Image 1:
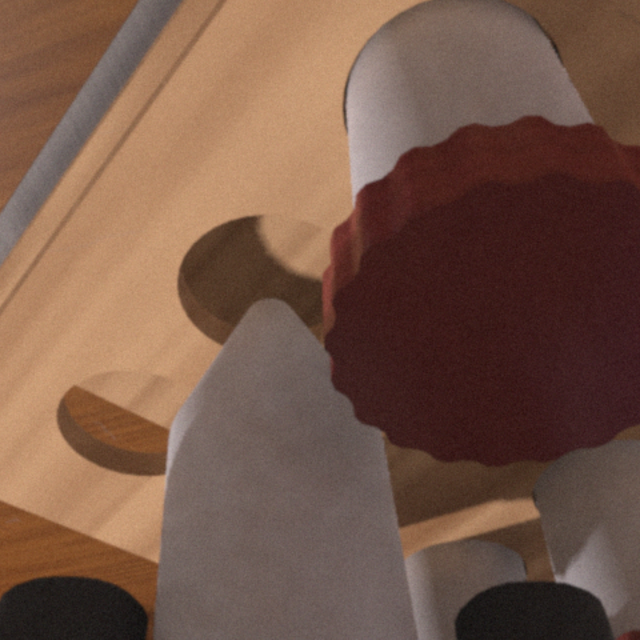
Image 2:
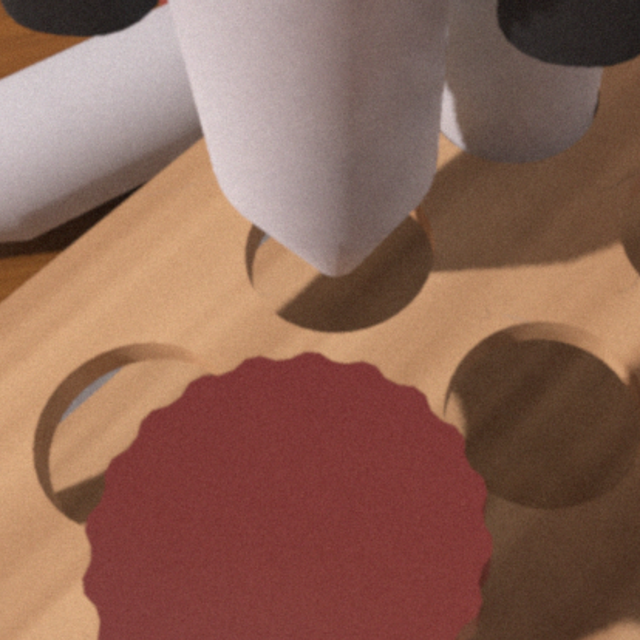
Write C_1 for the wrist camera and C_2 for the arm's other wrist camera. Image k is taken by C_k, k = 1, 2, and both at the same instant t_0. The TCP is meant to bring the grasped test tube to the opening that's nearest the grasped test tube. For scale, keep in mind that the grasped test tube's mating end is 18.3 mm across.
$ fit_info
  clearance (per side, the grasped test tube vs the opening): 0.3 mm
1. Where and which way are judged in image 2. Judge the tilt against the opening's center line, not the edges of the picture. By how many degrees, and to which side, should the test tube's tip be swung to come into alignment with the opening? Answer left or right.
4 degrees, right

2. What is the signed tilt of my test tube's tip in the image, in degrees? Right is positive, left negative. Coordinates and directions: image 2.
-4°

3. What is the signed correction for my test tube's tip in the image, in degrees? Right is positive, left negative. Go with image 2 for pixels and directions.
4°

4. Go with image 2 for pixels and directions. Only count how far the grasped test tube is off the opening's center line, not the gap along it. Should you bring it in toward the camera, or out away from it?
Out away from it
